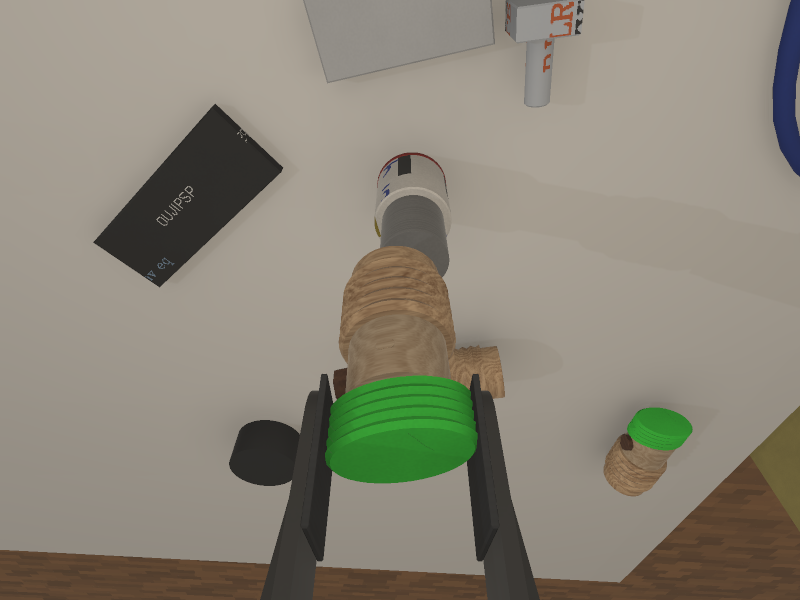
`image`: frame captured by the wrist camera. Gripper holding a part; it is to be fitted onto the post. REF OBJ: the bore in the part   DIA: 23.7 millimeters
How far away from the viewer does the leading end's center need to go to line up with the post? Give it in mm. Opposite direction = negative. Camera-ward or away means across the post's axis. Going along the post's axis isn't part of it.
0

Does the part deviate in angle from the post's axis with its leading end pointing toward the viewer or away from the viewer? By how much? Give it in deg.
Toward, 1°

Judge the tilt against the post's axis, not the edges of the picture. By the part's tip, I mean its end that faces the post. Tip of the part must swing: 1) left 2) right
2

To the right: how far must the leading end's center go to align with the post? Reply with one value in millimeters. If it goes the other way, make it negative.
+6

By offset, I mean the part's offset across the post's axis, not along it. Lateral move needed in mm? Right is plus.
6 mm
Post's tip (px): [414, 261]
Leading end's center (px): [395, 282]
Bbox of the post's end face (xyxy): [379, 231, 449, 289]
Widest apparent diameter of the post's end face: 70 px
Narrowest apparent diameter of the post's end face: 58 px
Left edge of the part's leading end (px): [351, 283]
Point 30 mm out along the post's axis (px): [416, 321]
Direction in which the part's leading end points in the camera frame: [-0.03, -0.64, 0.76]
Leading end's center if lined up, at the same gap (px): [414, 281]
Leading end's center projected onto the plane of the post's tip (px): [395, 262]
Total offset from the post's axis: 6 mm
